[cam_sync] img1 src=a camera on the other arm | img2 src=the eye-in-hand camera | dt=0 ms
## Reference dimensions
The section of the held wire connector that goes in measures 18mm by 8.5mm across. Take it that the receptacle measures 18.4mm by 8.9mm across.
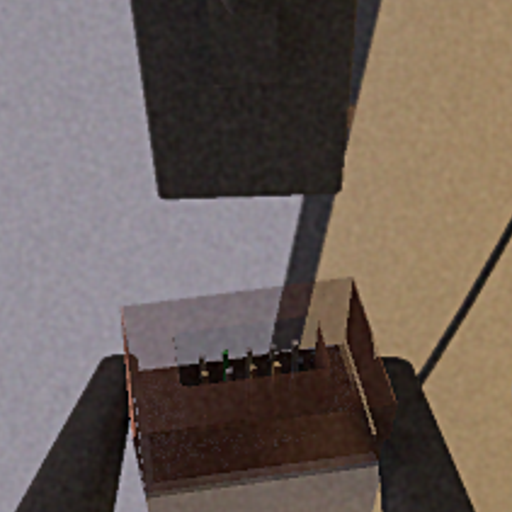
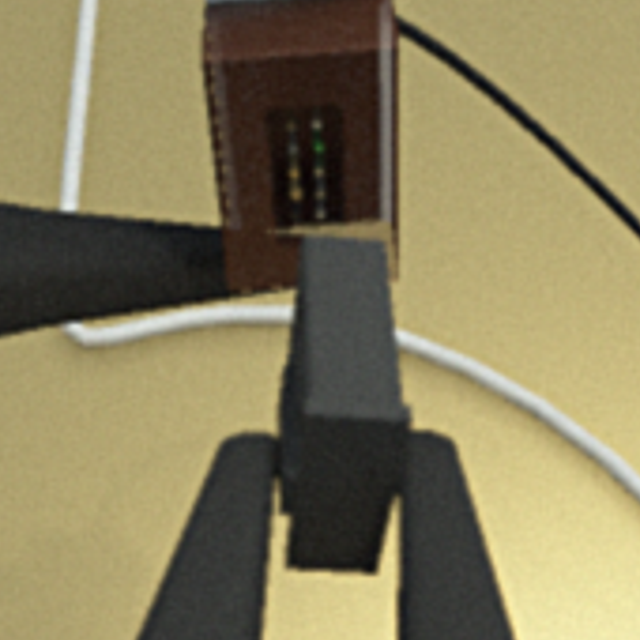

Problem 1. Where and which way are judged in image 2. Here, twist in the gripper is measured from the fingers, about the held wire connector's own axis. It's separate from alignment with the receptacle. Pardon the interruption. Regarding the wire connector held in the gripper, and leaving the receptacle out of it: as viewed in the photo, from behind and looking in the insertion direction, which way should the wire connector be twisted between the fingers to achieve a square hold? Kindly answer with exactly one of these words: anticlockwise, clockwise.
anticlockwise
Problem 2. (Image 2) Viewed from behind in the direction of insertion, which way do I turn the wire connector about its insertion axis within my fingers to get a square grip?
Anticlockwise
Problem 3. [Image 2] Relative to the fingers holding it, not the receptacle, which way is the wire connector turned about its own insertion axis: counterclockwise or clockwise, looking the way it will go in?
Clockwise
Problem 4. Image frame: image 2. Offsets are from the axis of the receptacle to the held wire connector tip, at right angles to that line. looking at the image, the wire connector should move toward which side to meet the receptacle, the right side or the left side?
the left side
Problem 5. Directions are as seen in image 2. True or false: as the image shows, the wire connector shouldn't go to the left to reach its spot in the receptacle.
False
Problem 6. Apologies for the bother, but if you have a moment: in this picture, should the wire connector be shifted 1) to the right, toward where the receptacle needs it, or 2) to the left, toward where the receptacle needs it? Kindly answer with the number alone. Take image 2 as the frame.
2
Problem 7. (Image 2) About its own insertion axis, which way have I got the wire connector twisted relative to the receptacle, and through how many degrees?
Clockwise, through 9 degrees.
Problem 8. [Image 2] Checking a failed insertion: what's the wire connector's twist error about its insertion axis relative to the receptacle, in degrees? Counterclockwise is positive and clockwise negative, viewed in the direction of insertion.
-9°
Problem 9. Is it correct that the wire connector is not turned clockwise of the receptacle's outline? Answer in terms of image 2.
No
